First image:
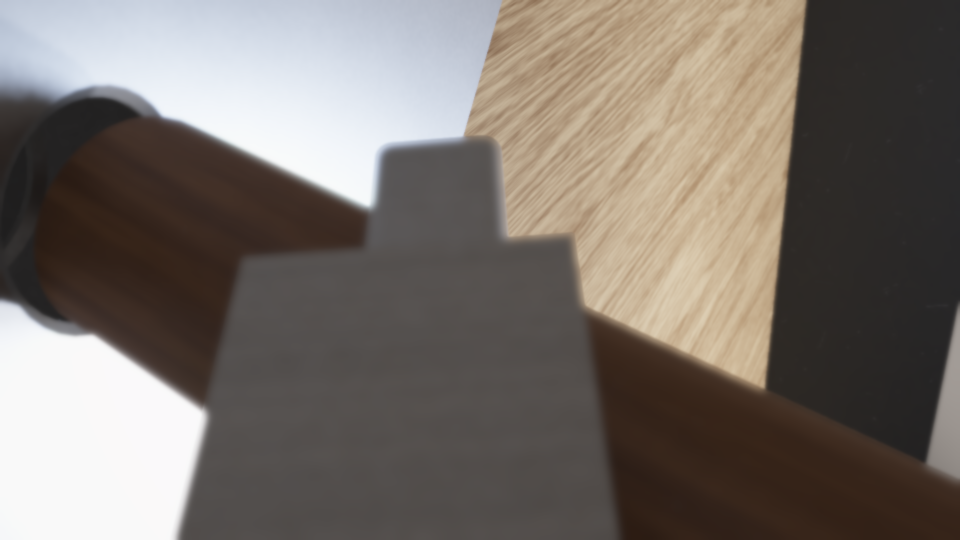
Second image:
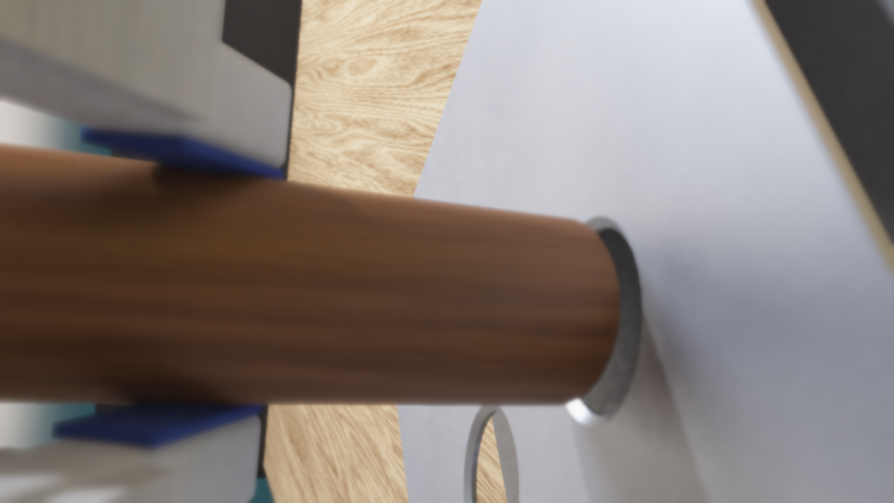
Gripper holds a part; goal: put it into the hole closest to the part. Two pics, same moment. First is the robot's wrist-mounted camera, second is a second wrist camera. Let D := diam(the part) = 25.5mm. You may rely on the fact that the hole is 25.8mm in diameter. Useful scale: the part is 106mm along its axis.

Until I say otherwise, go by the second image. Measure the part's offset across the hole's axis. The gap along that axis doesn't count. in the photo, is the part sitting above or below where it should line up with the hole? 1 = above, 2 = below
1
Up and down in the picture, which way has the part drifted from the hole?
Up
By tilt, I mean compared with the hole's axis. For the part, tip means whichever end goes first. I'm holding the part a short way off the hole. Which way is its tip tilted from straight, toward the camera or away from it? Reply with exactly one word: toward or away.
away
